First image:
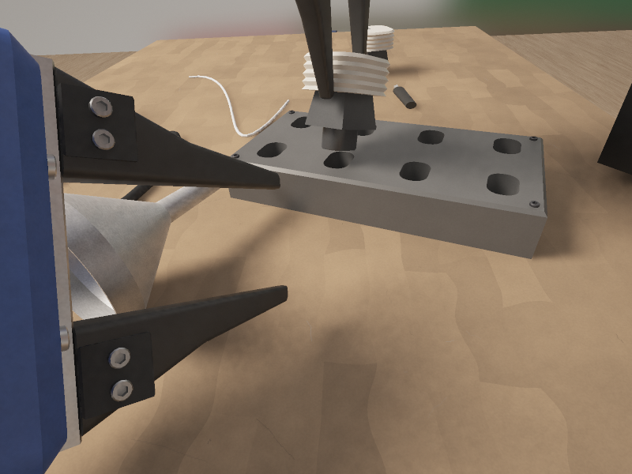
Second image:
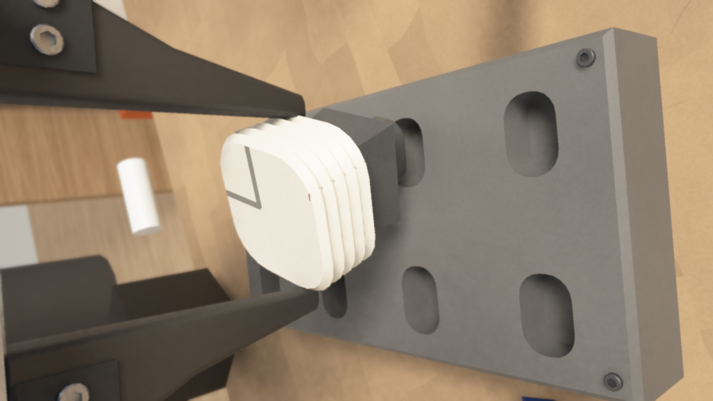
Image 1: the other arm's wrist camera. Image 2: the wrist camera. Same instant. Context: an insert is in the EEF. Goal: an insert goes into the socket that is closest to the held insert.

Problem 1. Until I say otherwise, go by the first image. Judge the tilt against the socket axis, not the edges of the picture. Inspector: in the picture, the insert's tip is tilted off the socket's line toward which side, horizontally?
Left
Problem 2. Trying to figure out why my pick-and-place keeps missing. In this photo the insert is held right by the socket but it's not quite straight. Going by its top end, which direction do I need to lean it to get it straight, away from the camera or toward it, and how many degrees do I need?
Toward the camera, 19°
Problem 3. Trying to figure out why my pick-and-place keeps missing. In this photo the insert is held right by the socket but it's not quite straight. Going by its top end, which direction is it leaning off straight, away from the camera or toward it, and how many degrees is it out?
Away from the camera, 19°
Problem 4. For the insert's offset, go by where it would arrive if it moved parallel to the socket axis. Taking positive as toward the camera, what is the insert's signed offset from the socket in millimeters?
+1.5 mm
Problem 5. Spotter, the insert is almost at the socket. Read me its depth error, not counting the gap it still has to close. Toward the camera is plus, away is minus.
+1.5 mm
